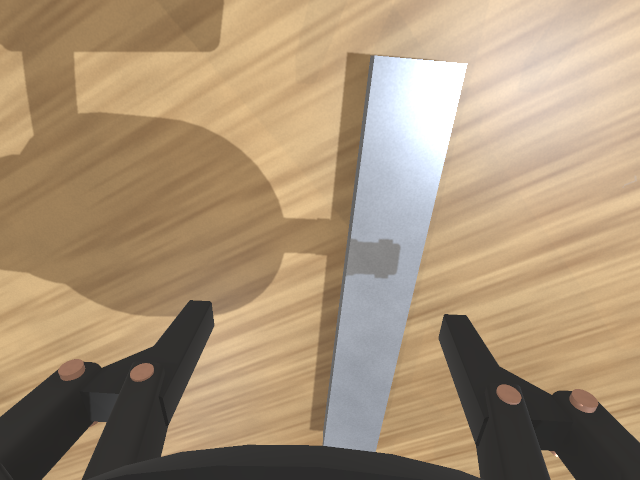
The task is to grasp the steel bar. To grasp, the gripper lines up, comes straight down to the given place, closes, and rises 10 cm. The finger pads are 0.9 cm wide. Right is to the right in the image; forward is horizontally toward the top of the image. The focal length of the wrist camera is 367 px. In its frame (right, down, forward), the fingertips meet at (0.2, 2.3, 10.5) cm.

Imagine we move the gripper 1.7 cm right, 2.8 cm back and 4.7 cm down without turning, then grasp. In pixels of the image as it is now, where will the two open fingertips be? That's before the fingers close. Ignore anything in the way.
(292, 298) and (443, 306)

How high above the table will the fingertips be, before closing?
0.6 cm

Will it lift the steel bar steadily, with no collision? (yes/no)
yes

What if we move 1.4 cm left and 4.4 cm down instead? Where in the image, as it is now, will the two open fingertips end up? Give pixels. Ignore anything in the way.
(212, 242) and (377, 251)

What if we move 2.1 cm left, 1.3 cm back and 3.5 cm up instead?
(76, 457) and (371, 477)

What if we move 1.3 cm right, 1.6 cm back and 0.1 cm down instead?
(262, 355) and (475, 367)
